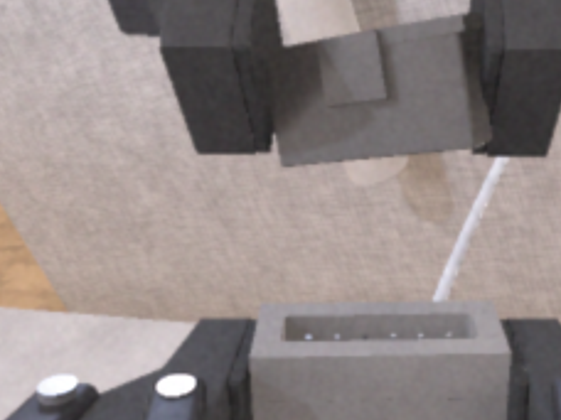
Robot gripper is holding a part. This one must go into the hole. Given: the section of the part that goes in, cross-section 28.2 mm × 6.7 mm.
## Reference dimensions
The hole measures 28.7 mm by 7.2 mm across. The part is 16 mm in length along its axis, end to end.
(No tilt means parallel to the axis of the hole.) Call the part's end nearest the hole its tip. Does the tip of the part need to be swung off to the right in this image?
No.

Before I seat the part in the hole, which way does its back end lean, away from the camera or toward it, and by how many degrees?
Away from the camera, by 11 degrees.

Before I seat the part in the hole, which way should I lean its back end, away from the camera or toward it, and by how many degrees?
Toward the camera, by 11 degrees.

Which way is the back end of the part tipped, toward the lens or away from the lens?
Away from the lens

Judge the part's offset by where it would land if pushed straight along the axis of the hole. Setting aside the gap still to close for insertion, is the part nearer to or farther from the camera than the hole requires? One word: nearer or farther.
nearer

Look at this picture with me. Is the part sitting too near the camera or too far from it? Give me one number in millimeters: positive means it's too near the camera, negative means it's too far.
+5.4 mm
